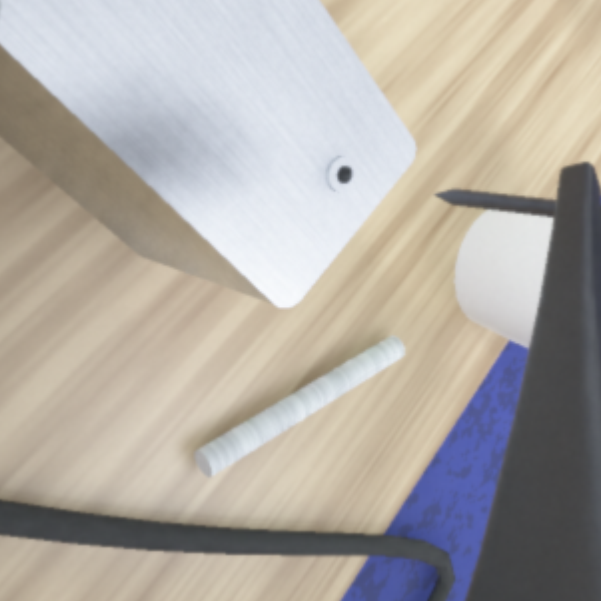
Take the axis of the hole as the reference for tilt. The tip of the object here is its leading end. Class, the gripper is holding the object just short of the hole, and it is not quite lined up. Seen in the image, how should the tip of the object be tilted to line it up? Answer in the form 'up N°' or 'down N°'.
up 3°
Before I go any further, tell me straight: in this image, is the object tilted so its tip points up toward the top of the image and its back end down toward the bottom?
No
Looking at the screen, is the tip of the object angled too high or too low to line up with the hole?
Too low
